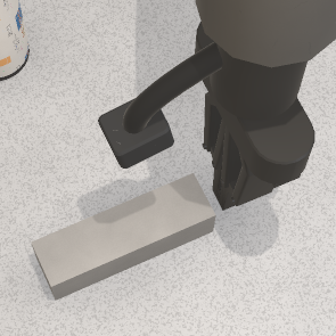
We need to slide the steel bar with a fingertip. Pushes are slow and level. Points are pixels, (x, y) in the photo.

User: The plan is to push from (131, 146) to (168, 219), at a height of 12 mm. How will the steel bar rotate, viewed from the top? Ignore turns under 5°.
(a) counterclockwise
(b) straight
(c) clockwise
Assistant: c
